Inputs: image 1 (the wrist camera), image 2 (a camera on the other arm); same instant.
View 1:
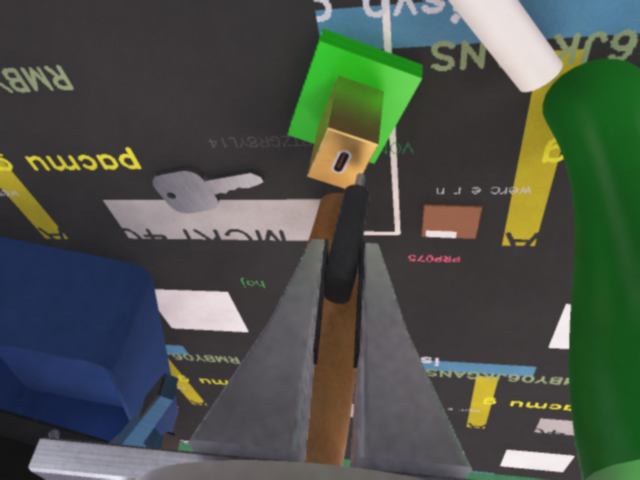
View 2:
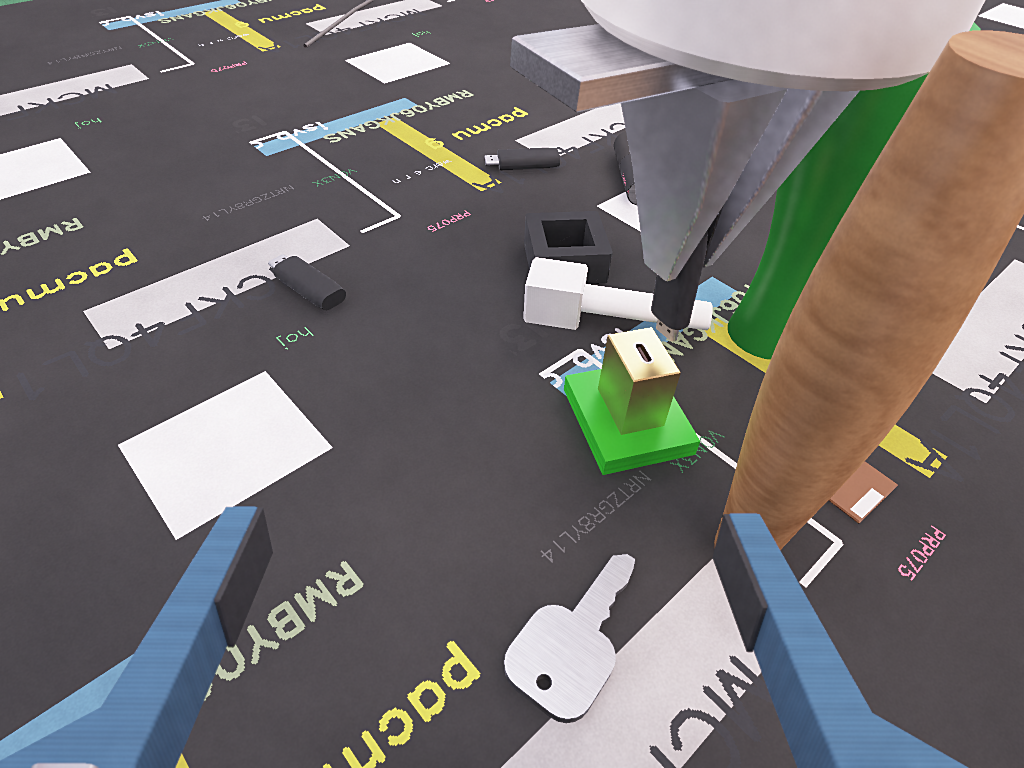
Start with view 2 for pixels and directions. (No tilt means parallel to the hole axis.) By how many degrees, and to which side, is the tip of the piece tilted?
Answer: 3° to the right

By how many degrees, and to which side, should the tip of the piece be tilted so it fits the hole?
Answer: 3° to the left

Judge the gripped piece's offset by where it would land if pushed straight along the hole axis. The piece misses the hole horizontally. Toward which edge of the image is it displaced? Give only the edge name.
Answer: right

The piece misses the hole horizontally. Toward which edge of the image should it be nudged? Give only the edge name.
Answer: left

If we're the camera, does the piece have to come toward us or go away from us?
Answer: toward us

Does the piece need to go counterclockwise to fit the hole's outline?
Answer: No

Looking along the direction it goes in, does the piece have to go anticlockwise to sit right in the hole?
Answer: No

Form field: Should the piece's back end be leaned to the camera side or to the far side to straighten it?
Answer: The back end should be leaned 2° to the far side.

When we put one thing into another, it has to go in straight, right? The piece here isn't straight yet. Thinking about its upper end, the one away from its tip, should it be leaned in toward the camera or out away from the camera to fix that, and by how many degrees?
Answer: Out away from the camera, 2 degrees.
